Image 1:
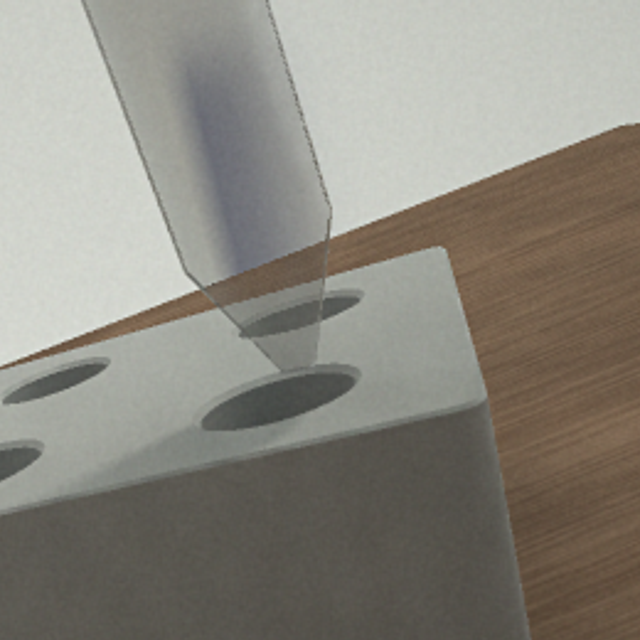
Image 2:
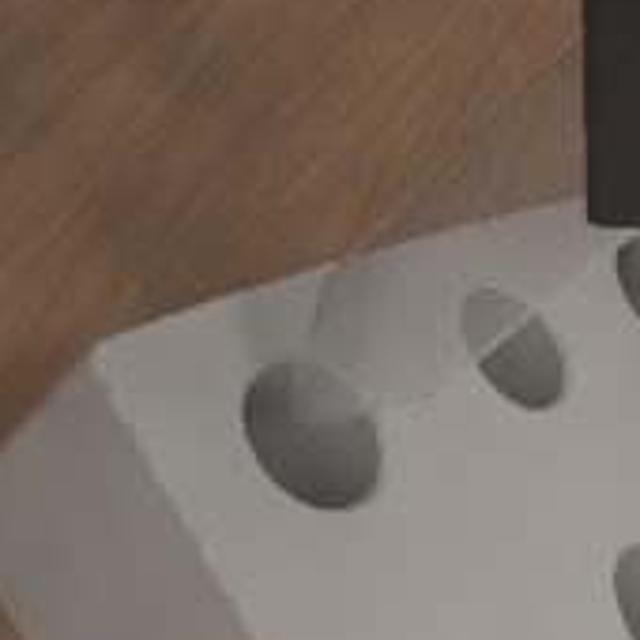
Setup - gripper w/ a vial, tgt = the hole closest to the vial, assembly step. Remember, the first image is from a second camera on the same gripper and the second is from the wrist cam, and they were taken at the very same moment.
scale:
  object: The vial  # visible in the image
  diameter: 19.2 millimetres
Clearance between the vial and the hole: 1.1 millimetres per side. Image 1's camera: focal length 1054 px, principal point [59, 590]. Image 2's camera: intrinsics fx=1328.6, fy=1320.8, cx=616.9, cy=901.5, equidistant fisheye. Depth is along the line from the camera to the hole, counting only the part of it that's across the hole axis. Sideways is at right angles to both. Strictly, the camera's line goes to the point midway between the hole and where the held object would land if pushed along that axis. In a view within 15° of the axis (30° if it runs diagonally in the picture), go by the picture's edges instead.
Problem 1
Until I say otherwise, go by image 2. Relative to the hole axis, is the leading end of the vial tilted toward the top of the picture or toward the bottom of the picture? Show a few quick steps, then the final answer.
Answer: Leading end at [304, 409]
30 mm back along its center line: [460, 263]
If it were straight, that would be at [467, 291]
The difference has a component of 27.5 px toward the top of the picture
At about 8.98 px/mm, that's 27.5 / 8.98 = 3.1 mm
Its rear end leans asin(3.1 / 30) = 6° that way, so its leading end points toward the bottom of the picture
=> down

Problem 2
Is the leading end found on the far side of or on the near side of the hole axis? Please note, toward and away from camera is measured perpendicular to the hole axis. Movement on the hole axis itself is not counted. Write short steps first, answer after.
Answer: Image 2: leading end at [304, 409], hole at [318, 430]
Image 1: leading end at [298, 363], hole at [274, 396]
Let g be the gap along the axis, d the offset away from image 2's camera, and s the offset downward in image 2
s ≈ -3.2 mm
In image 2 it looks 0.2 mm out along the axis: 0.72 g + 0.7 d + 0.01 s = 0.2
In image 1 it looks 4.0 mm across the axis (right is positive): -1.0 d - 0.01 s = 4.0
Solving: g = 4.2 mm, d = -4.0 mm
=> near side
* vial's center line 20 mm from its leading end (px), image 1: [248, 218]
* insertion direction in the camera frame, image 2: [-0.73, 0.18, 0.66]
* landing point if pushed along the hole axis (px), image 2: [285, 424]
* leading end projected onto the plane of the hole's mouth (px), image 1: [305, 393]

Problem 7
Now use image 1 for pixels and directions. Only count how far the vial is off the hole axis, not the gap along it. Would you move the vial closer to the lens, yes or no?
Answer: No

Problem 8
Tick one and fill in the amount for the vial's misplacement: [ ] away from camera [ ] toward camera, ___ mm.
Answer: Toward camera, 3.1 mm
